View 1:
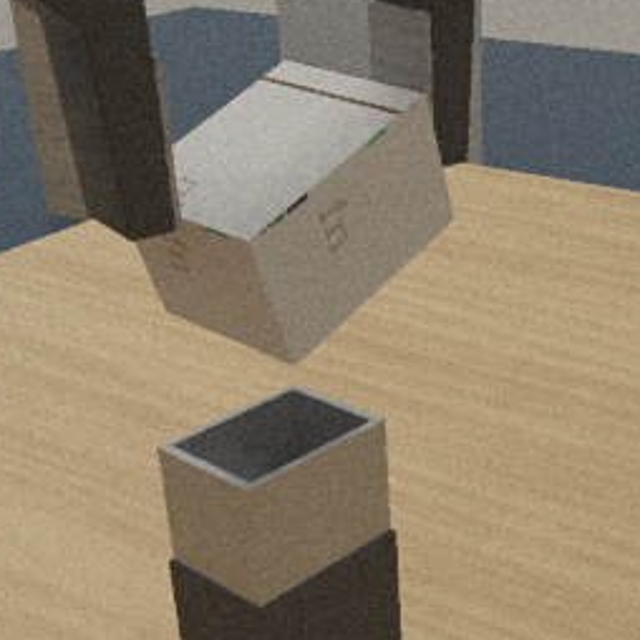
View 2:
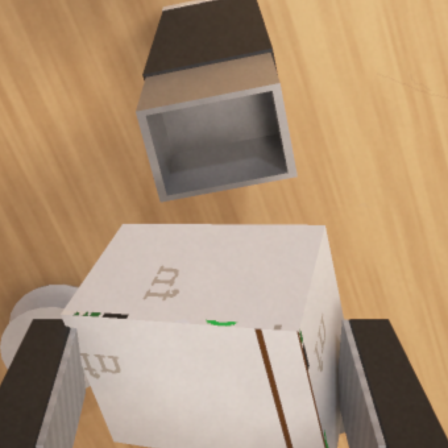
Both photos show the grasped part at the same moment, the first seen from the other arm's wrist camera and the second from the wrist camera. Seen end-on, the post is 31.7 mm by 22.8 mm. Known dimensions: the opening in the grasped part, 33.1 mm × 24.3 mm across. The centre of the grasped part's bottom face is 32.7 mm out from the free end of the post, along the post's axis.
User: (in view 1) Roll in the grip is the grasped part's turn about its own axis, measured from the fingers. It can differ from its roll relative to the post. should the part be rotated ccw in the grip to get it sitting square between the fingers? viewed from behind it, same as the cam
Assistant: no
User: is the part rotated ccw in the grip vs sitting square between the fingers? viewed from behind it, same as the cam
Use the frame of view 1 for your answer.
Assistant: yes
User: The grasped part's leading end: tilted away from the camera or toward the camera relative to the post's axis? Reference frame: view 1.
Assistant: Away
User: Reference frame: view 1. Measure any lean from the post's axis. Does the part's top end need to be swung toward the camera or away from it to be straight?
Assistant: The top end needs to be swung away from the camera.
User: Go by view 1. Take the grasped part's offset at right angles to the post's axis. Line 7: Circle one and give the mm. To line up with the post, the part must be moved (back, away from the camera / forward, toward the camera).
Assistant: Back, away from the camera, 9.4 mm
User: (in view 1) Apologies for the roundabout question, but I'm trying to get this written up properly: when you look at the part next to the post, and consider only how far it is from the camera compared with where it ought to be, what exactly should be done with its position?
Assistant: Move it farther from the camera
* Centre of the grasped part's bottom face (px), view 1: (311, 267)
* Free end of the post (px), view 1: (273, 432)
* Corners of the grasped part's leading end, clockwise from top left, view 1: (166, 313), (324, 180), (454, 220), (295, 368)
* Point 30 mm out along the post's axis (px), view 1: (256, 266)
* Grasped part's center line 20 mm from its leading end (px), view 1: (273, 155)
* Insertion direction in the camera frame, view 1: [0.03, 0.87, 0.49]
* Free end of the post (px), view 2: (218, 144)
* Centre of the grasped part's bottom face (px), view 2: (235, 287)
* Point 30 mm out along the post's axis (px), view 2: (220, 218)
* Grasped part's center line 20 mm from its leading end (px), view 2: (199, 381)
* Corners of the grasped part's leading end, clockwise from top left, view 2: (123, 222), (325, 223), (351, 353), (163, 338)
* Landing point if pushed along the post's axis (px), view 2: (230, 194)
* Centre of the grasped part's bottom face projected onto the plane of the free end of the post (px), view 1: (325, 454)
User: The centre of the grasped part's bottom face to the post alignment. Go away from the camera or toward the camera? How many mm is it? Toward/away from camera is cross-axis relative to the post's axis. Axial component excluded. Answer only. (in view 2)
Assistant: Toward, 12.4 mm
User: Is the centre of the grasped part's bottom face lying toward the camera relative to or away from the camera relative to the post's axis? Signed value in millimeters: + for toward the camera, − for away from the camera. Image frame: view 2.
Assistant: -12.4
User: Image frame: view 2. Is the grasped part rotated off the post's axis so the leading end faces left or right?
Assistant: Right
